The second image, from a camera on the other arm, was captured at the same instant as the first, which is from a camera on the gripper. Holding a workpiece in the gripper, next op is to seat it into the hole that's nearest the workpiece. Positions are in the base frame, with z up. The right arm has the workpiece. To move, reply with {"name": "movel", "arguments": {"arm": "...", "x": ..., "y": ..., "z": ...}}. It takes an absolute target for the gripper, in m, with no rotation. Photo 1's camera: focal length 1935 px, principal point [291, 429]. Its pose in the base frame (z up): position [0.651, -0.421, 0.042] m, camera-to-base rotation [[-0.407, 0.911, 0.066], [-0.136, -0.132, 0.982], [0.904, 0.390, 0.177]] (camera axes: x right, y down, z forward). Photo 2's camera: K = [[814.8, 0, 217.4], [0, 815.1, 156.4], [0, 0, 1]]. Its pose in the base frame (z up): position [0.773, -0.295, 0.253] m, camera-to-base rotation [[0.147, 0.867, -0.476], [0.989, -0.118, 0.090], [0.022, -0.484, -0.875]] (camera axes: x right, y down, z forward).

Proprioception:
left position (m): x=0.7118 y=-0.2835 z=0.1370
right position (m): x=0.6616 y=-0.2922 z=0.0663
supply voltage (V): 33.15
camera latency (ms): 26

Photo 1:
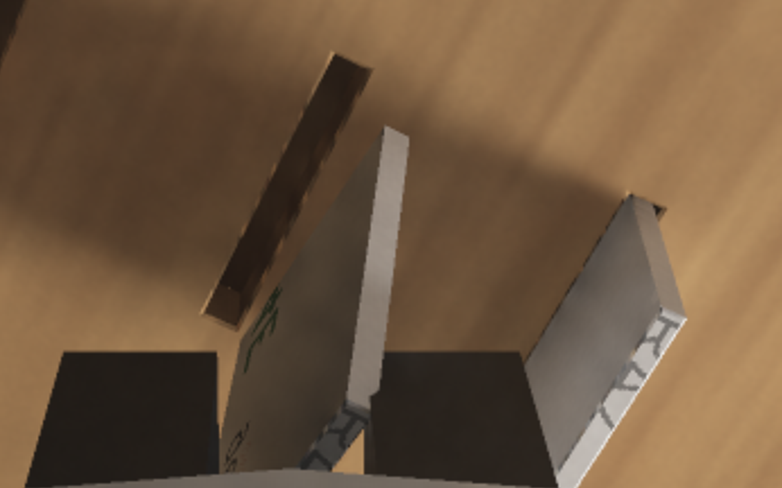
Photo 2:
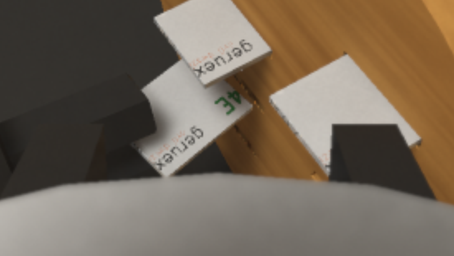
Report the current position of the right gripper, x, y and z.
x=0.6616 y=-0.2922 z=0.0663
